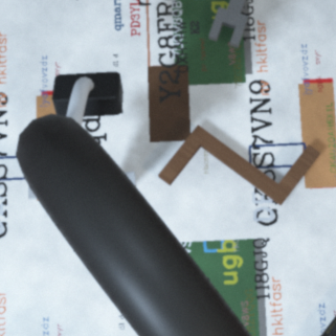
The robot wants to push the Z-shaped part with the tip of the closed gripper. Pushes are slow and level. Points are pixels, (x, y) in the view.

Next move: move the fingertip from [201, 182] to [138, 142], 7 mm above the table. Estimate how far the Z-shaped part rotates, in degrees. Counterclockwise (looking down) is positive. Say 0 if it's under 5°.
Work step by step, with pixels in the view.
In the view, it goes mostly left.
The center of mass is at [239, 165].
The push's line passes below the center of mass.
Pushing left, below the center of mass, turns it clockwise.
Answer: -19
